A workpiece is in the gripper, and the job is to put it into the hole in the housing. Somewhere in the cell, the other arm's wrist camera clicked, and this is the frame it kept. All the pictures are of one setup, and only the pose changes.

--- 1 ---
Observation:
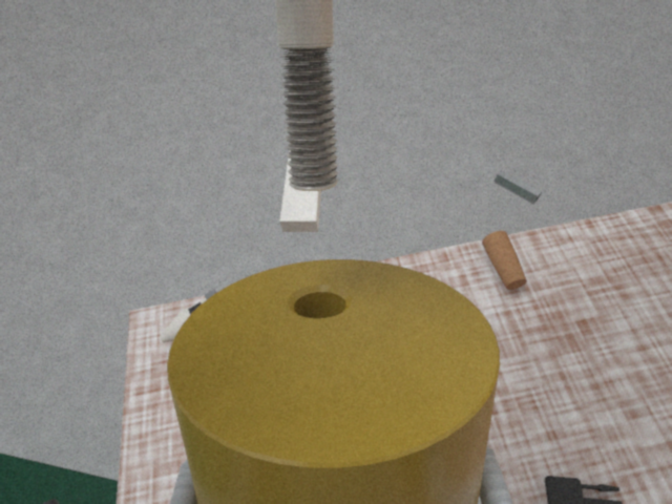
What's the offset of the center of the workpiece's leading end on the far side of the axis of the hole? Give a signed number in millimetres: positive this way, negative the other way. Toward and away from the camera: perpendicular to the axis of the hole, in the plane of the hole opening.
0.0
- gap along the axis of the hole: 16.3 mm

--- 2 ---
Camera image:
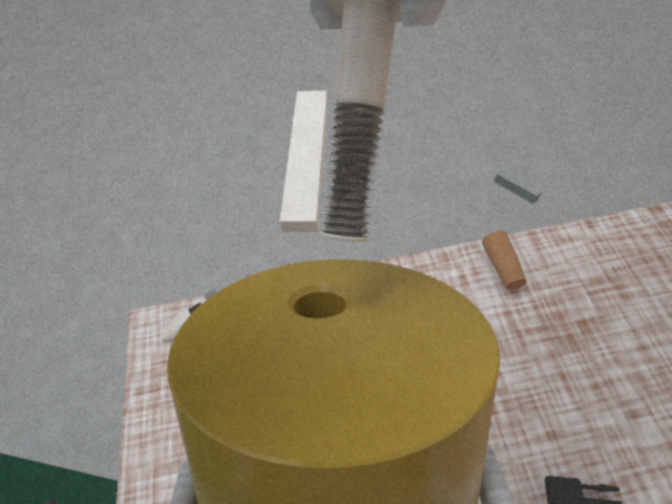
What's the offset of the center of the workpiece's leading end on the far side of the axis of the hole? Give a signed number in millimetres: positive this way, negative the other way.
-3.5
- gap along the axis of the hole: 10.7 mm

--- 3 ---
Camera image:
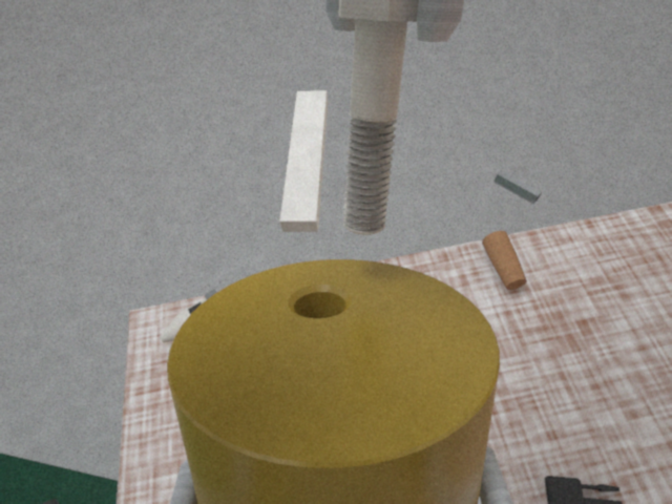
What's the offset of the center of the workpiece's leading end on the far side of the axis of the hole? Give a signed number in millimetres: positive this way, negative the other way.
5.9
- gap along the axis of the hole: 8.3 mm

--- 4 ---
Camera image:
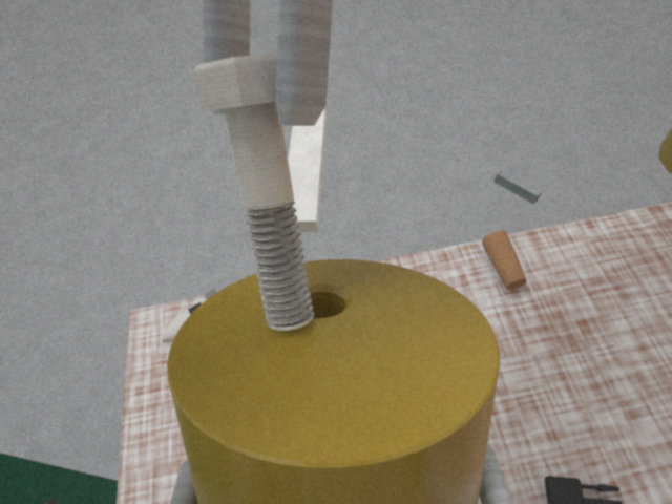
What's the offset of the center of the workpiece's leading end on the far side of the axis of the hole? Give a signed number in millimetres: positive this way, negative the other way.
-4.9
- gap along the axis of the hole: 0.6 mm

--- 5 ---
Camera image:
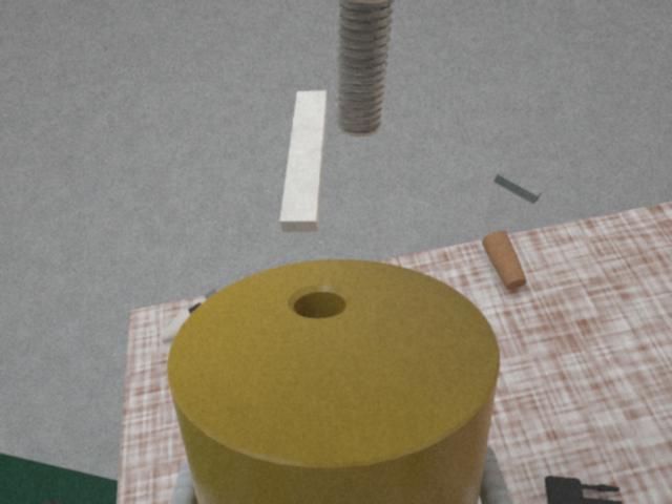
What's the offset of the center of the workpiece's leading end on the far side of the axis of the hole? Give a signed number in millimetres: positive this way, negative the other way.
6.4
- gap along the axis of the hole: 21.8 mm

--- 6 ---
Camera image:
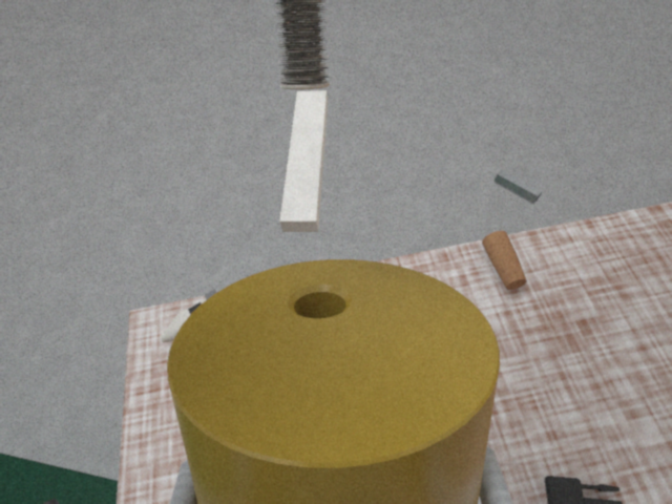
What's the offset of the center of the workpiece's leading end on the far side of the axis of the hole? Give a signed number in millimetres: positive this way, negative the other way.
3.9
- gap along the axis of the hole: 26.9 mm

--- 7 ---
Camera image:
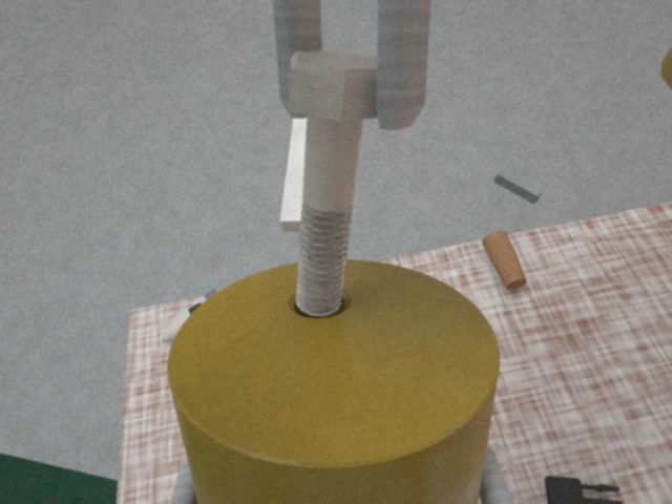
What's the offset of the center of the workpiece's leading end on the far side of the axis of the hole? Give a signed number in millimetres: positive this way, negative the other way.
-1.5
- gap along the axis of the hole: 0.6 mm

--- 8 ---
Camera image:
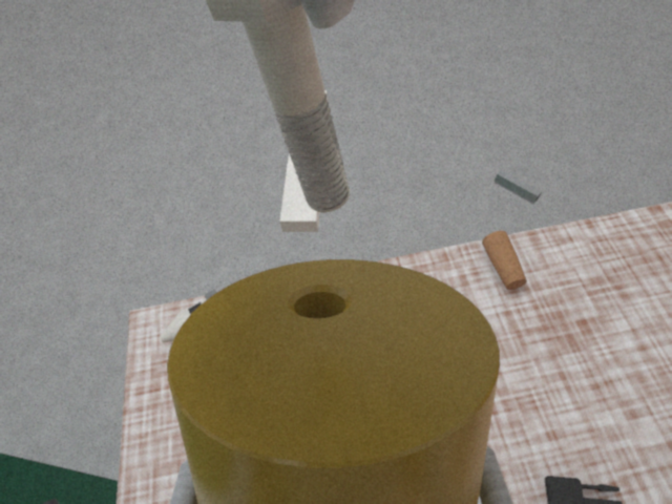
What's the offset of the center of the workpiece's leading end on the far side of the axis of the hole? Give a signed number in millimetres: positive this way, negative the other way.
4.4
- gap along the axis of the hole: 13.1 mm
